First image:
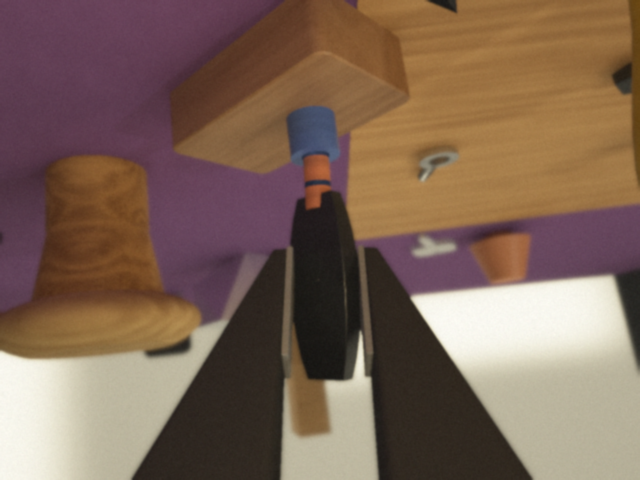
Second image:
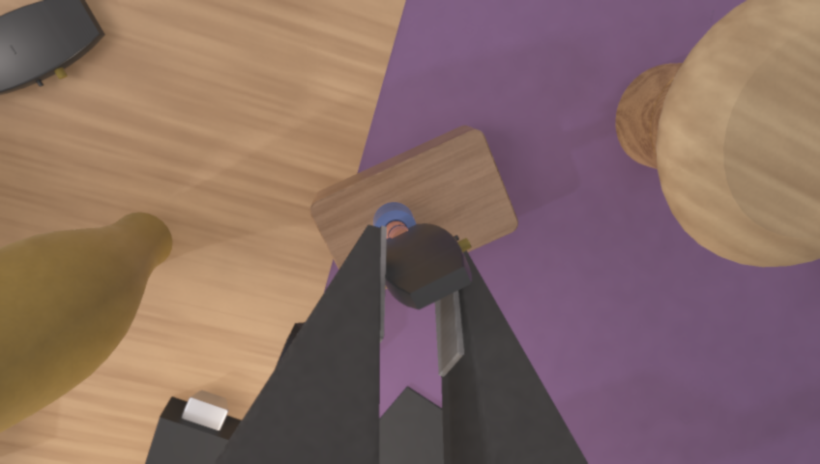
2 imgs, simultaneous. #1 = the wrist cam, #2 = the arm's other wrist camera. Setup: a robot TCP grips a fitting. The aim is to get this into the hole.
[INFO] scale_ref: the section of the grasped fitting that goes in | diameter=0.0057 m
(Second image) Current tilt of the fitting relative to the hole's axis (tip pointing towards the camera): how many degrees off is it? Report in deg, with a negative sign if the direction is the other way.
-3
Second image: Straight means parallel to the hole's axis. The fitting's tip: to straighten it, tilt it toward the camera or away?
Toward, by 3°.
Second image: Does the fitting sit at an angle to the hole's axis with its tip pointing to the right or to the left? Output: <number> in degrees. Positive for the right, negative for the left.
-6
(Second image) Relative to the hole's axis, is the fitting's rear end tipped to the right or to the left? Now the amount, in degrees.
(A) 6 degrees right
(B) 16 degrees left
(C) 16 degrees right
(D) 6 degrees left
A
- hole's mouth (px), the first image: (315, 156)
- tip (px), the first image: (315, 158)
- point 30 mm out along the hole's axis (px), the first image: (333, 293)
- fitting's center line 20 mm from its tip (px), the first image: (321, 249)
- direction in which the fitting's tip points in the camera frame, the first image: [-0.06, -0.99, 0.14]
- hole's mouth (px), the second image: (395, 231)
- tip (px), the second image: (395, 232)
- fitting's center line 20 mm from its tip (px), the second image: (410, 250)
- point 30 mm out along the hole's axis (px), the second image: (406, 273)
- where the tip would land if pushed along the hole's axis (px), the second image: (395, 231)
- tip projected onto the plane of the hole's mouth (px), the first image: (315, 156)
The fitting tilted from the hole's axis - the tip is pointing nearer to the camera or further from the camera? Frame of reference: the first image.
nearer
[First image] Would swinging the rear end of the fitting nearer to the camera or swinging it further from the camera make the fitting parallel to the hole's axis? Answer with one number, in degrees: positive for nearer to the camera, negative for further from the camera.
+6
